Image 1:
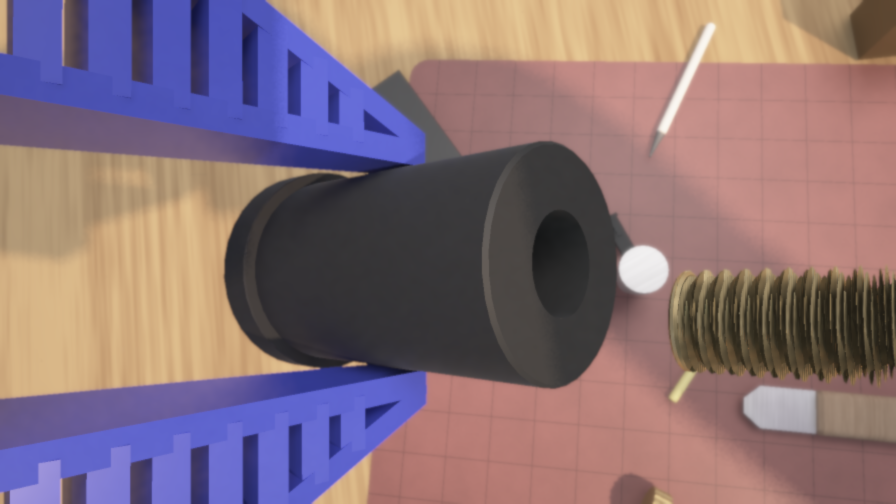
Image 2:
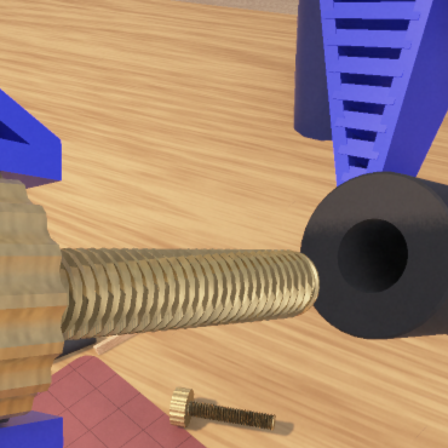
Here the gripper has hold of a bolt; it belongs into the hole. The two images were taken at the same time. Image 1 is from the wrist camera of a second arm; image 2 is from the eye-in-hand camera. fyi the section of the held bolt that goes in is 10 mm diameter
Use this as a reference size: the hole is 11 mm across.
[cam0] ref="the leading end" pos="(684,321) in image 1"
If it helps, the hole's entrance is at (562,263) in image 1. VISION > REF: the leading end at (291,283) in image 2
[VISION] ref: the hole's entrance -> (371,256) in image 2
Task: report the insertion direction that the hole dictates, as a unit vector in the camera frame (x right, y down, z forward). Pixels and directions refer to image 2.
[0.74, -0.01, 0.67]
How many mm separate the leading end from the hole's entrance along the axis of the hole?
9.8 mm
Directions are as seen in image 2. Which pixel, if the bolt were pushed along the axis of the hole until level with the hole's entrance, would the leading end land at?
(326,284)
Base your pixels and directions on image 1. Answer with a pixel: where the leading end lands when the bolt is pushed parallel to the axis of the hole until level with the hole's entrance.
(593,317)
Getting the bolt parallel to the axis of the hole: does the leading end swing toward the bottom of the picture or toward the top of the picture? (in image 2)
Down
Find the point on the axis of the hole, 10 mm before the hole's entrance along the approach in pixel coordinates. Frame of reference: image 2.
(335,253)
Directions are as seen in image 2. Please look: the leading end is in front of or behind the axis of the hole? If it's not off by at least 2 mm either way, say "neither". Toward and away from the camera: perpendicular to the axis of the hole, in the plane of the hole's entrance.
Behind
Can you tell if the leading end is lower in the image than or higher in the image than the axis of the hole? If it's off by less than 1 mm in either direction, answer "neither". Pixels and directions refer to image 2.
Lower
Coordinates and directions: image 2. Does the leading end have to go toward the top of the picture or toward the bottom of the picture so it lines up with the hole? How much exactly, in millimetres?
Up, 4.6 mm
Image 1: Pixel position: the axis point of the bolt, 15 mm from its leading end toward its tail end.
(874,325)
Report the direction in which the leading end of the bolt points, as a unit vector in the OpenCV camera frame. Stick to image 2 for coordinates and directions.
[0.74, -0.05, 0.67]
